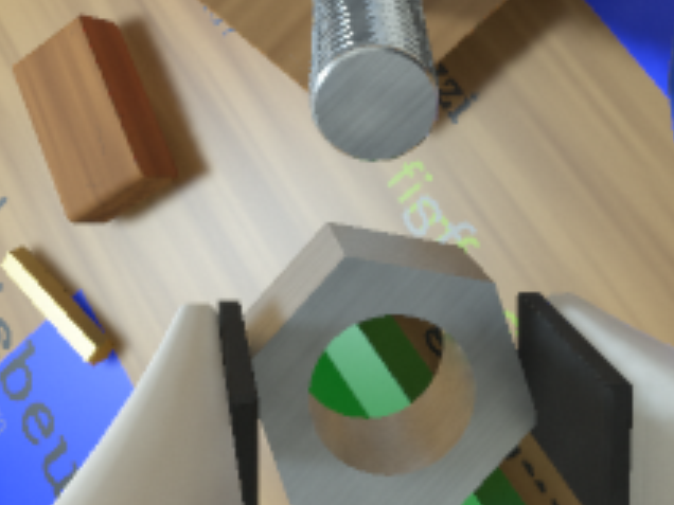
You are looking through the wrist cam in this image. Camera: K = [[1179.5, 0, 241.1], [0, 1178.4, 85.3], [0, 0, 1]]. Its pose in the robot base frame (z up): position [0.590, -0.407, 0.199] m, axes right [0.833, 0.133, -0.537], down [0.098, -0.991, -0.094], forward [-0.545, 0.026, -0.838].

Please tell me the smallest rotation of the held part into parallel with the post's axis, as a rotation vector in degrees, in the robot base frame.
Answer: [13, -5, -11]

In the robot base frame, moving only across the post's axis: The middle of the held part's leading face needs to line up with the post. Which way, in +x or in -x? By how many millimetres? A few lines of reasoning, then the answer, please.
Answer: Move right ≈ 2.5 mm, along [0.88, 0.20, -0.44]
Move away from the camera ≈ -17.5 mm, along [-0.04, -0.88, -0.48]
x: 2.5 × 0.88 + -17.5 × -0.04 = 2.9 mm
=> +x, 2.9 mm

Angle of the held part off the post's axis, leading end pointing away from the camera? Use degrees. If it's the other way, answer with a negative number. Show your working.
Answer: Leading end at (368, 346)
10 mm back along its center line: (385, 381)
If it were straight, that would be at (371, 407)
The difference has a component of 21.7 px toward the camera
At about 8.07 px/mm, that's 21.7 / 8.07 = 2.7 mm
Its back end leans asin(2.7 / 10) = 16° that way, so its leading end points away from the camera
=> 16

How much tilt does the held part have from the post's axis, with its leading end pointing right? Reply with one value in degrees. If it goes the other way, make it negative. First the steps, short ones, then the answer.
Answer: Leading end at (368, 346)
10 mm back along its center line: (385, 381)
If it were straight, that would be at (371, 407)
The difference has a component of 15.3 px right
At about 10.05 px/mm, that's 15.3 / 10.05 = 1.5 mm
Its back end leans asin(1.5 / 10) = 9° that way, so its leading end points left
=> -9

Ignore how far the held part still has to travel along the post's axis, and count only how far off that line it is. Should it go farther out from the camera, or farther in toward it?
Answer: Farther in toward the camera, 17.5 mm.

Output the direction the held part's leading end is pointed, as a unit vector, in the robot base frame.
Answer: [-0.60, 0.15, -0.78]

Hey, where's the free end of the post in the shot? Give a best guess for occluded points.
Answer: (375, 106)

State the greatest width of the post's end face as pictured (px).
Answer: 121 px

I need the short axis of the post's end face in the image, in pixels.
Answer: 108 px

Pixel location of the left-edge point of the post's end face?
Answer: (315, 110)

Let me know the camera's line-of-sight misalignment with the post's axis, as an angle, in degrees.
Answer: 25°

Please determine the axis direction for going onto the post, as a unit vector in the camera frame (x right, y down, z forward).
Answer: [0.07, -0.41, 0.91]

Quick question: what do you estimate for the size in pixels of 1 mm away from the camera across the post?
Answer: 7.5

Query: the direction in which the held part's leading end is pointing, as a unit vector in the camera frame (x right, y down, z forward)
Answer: [-0.06, -0.13, 0.99]

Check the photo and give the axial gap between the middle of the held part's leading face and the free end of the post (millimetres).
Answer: 23.7 mm

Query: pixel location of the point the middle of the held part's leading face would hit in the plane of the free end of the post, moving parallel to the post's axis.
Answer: (362, 232)
